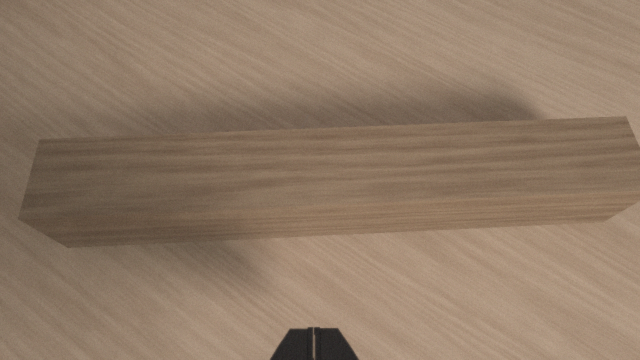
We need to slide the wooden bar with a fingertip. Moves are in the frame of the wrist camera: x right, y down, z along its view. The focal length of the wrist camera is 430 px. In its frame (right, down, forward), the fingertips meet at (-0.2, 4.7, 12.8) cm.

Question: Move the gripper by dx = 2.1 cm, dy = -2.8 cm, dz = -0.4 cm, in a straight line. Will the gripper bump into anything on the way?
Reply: No.

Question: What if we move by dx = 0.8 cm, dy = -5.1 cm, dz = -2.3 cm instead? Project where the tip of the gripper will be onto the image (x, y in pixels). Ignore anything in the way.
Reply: (344, 165)

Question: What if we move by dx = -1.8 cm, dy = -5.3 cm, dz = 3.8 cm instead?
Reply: (269, 163)

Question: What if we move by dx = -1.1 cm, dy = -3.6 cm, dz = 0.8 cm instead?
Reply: (278, 216)

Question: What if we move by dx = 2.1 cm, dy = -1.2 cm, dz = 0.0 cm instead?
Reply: (383, 298)
